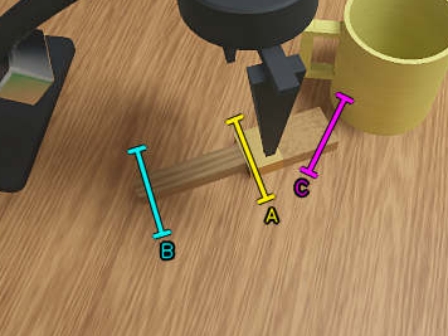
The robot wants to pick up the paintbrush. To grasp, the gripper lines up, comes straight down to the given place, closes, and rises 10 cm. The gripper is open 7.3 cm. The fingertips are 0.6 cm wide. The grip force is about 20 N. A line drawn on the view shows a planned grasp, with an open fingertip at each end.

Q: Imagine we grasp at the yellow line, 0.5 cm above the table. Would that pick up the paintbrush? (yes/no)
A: yes
